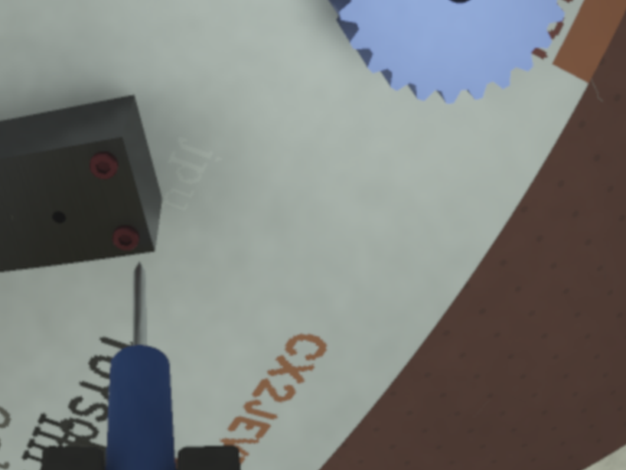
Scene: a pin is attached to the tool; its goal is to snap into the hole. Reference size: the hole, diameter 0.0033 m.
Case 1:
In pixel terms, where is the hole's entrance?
x=58, y=217
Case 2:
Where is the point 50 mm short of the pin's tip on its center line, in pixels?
x=140, y=424
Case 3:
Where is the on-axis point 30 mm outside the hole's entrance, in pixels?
x=28, y=298
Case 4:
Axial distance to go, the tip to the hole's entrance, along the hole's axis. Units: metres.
0.003 m
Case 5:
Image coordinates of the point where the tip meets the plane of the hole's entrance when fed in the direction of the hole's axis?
x=140, y=255
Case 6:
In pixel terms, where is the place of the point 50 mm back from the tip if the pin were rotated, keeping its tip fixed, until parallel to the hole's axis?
x=110, y=427
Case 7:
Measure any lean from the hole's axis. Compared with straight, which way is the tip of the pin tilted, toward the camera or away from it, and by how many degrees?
Away from the camera, 2°
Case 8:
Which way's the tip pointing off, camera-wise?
Away from the camera.
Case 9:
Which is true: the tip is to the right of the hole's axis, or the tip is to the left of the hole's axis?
Right
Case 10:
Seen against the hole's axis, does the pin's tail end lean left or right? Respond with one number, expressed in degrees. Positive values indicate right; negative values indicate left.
5
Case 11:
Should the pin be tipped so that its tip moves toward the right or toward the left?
Its tip should move toward the right.
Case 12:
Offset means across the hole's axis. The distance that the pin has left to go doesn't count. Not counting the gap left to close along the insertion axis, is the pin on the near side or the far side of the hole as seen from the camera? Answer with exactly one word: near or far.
far
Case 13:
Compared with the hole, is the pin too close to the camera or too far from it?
Too far
